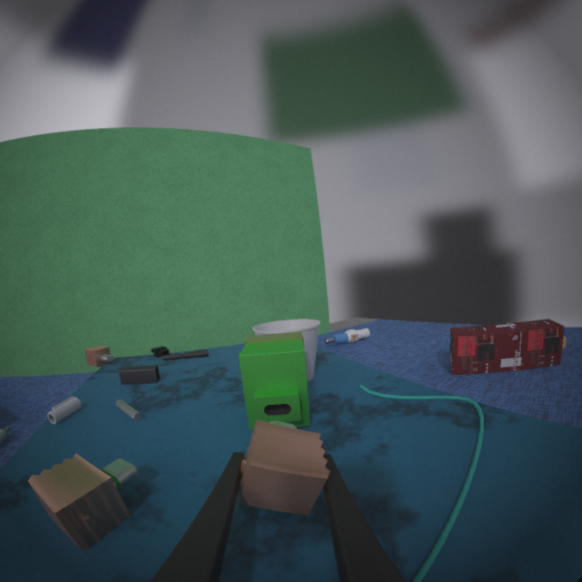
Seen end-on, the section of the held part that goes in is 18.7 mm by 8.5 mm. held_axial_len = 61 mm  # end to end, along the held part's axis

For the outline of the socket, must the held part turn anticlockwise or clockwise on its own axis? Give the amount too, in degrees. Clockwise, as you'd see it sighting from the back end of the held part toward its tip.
Anticlockwise, 20°
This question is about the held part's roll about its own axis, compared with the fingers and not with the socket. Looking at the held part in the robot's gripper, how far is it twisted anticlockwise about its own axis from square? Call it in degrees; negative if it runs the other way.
-14
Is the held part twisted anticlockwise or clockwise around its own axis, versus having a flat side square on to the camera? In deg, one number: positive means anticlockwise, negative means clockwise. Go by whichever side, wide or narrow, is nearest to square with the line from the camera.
-14
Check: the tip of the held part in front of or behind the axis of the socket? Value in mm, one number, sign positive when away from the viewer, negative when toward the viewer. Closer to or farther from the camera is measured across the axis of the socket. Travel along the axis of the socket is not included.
4
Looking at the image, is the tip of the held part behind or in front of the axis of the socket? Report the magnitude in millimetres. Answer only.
Behind, 4 mm
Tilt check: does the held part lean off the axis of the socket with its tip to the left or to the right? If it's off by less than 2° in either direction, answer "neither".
neither
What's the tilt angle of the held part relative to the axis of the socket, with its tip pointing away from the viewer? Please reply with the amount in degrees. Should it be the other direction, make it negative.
0
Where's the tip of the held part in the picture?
(282, 427)
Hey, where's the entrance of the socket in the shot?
(277, 409)
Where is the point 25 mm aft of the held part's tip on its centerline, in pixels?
(282, 449)
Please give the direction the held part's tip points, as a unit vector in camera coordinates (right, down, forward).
[0.00, 0.00, 1.00]
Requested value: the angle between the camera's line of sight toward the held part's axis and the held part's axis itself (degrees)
32°
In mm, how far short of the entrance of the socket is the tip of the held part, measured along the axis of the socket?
18 mm
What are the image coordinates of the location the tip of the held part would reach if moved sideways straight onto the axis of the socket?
(276, 422)
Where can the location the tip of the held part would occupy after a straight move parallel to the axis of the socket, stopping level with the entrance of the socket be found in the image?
(282, 414)
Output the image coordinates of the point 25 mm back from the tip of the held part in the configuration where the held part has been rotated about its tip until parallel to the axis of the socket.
(282, 449)
